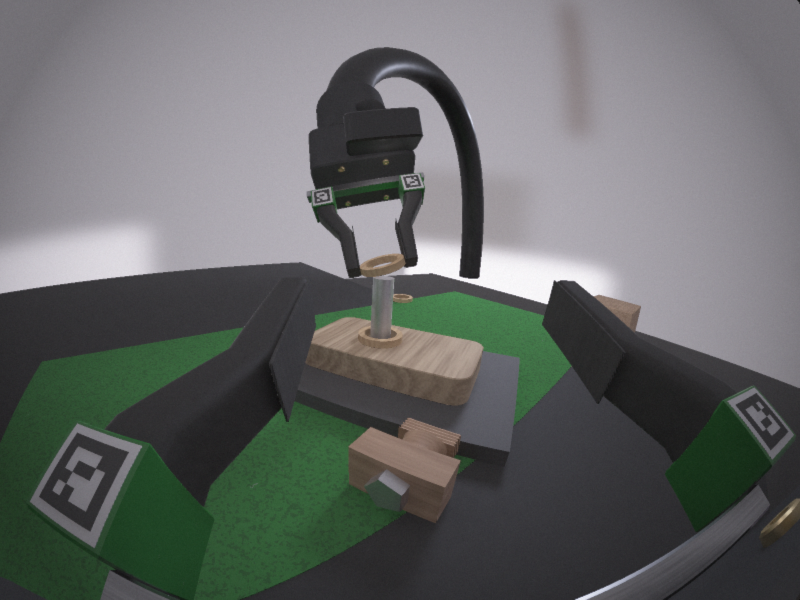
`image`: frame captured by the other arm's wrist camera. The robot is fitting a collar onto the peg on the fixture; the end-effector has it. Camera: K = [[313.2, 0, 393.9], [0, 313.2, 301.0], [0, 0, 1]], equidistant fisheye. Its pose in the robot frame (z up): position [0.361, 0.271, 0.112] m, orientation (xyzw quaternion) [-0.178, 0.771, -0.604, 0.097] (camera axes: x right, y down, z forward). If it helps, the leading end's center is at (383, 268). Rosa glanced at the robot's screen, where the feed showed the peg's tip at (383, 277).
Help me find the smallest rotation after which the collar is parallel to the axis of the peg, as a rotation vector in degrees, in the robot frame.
[15, -12, 0]
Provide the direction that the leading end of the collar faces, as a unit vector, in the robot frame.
[-0.21, -0.25, -0.94]
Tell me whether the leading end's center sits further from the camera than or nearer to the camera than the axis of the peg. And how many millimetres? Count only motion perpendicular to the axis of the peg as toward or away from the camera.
Can't tell exactly from this view: probably between 0.0 mm and 16.0 mm further. I'd look again from closer, or from another side.
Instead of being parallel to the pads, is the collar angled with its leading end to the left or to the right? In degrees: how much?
Hard to tell from this view: probably between 9 degrees left and 22 degrees right. I'd look again from closer, or from another side.
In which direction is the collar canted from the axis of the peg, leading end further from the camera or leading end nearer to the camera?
further
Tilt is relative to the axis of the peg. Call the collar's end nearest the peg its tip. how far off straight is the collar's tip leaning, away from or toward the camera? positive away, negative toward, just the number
+9°
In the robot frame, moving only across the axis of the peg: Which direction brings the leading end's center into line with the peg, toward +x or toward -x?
-x
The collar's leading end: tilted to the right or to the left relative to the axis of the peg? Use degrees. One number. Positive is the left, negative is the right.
-17
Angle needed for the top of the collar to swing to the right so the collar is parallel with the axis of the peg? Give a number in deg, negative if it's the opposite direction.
17
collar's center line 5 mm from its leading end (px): (381, 261)
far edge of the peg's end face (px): (383, 275)
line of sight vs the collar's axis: 73 degrees
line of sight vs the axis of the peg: 80 degrees
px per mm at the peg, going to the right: 1.5
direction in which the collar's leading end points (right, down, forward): [0.23, 0.89, 0.39]
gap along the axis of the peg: 5.2 mm
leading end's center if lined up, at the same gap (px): (384, 270)
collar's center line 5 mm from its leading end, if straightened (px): (383, 261)
